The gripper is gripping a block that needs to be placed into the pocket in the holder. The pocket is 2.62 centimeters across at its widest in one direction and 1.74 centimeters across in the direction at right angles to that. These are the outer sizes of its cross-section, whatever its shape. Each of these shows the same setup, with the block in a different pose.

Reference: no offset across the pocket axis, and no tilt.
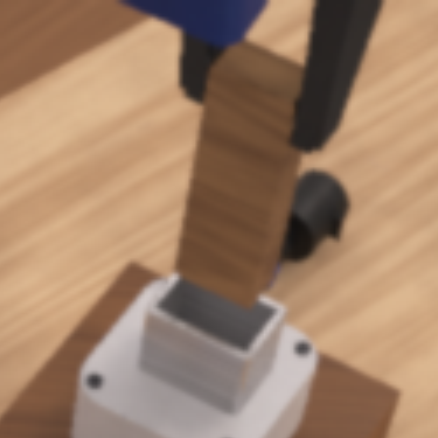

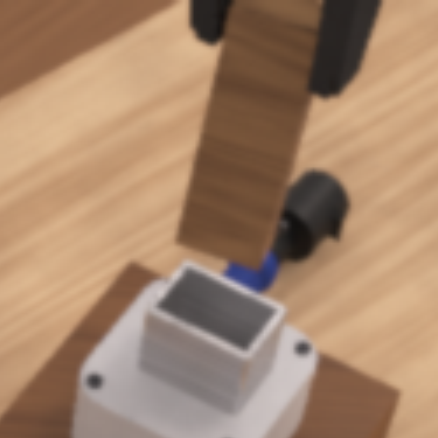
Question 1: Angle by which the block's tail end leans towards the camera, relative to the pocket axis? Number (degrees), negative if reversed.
-8
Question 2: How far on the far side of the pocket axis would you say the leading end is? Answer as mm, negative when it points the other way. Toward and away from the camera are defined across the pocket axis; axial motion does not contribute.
-1.0
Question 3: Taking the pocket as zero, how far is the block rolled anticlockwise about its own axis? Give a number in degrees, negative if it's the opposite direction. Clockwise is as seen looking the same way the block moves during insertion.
+11

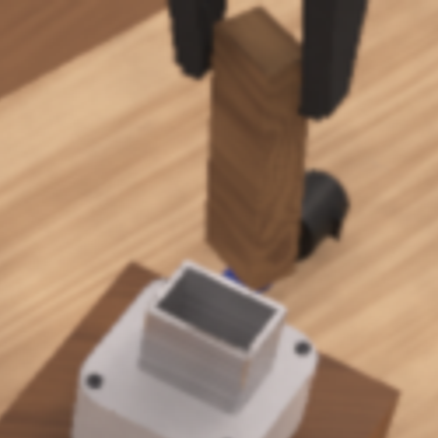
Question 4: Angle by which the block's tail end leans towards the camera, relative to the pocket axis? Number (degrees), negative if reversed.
-1
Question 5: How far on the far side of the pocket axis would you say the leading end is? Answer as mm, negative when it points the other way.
+2.6
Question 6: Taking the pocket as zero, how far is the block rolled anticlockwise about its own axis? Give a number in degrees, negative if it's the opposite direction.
-29

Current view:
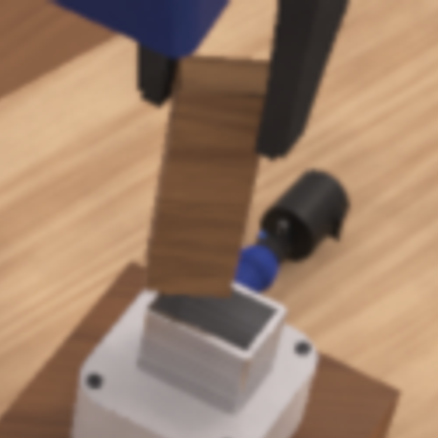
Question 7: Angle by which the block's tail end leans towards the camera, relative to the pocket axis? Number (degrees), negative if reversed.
0
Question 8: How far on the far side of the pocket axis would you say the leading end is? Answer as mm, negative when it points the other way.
+5.5
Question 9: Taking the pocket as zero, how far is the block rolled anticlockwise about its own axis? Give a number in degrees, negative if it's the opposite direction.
+30

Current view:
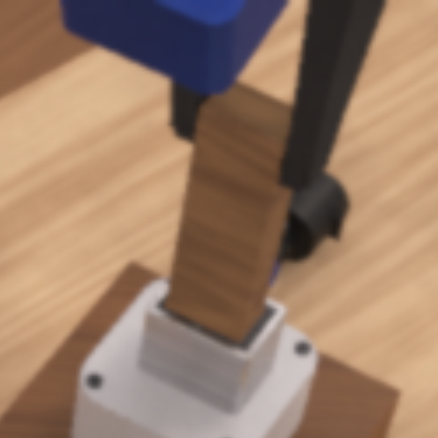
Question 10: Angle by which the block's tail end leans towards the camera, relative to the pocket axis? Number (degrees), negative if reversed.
0
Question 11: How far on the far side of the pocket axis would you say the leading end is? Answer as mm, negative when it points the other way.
-1.9
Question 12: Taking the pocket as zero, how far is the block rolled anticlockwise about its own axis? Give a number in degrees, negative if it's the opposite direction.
0

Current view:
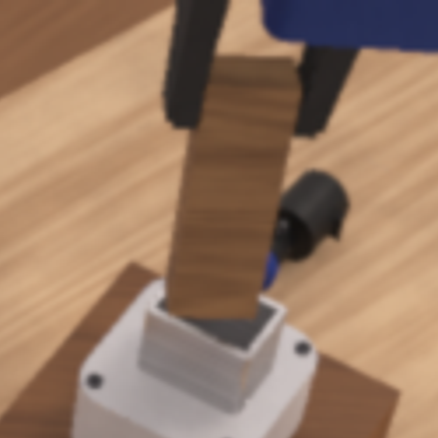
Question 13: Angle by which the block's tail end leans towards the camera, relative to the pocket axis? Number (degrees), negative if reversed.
-9
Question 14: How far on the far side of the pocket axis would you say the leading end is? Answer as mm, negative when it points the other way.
-6.7
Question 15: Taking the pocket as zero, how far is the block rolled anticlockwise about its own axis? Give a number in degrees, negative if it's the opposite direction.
+33

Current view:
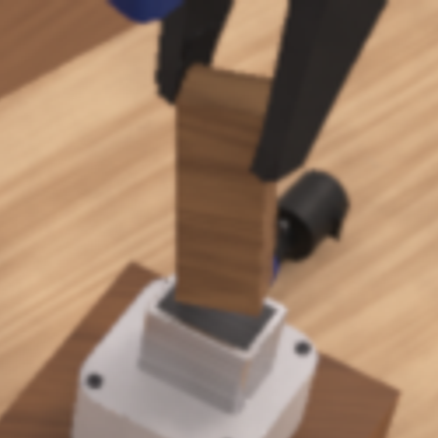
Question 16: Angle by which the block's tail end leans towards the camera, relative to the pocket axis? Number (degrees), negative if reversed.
+2
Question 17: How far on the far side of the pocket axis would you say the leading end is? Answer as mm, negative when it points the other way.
+1.9
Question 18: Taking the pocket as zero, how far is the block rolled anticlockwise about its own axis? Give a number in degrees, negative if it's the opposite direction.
+13

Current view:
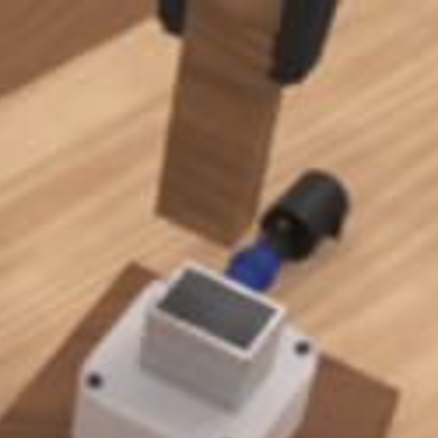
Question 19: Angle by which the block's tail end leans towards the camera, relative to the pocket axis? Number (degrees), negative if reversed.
0
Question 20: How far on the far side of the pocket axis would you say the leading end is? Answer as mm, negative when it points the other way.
+6.0
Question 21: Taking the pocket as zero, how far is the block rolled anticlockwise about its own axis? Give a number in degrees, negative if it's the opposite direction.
0
